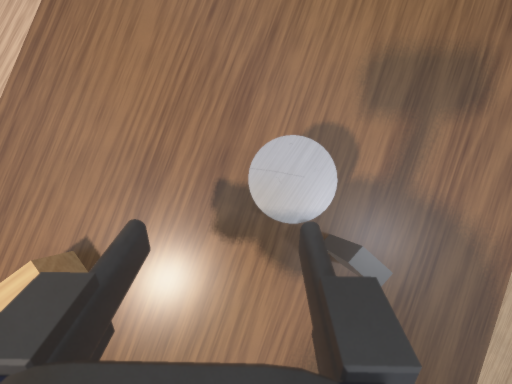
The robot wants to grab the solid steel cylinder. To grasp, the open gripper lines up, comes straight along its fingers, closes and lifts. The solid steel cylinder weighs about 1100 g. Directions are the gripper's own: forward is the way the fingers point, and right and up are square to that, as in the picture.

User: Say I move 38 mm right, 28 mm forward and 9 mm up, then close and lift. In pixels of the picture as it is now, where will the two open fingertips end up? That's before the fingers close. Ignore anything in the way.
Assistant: (225, 198) and (357, 200)

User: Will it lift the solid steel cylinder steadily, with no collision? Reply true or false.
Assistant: true

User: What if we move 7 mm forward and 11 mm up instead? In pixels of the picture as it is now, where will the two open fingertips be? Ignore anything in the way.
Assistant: (150, 212) and (299, 213)

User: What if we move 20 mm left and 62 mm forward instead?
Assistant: (152, 186) and (261, 187)

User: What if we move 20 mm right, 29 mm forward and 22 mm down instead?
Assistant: (200, 239) and (321, 241)
